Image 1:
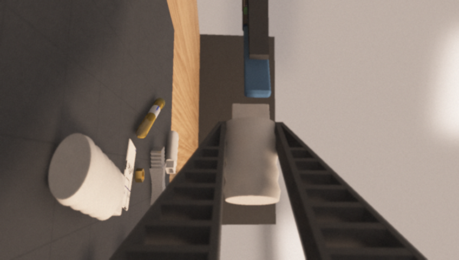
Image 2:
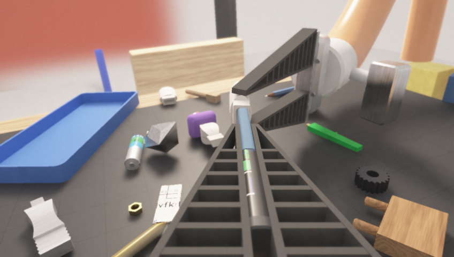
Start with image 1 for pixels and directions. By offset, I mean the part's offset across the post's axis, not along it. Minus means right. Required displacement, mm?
-4.5 mm
